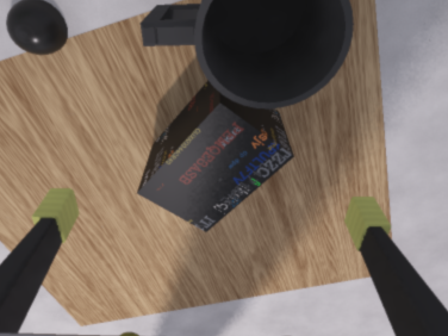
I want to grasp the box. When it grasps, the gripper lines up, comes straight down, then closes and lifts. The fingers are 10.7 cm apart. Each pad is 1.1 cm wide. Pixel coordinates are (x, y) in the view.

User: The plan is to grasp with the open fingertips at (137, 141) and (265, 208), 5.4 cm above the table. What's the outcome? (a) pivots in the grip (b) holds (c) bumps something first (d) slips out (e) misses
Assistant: b
